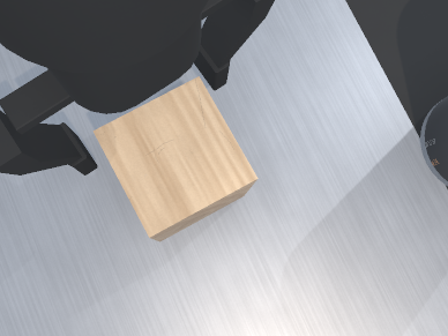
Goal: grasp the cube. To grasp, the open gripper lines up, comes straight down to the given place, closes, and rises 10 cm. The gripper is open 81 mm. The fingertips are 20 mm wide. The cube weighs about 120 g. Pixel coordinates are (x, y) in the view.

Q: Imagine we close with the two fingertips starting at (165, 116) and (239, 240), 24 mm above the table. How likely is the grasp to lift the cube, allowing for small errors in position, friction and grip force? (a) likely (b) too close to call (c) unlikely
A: b
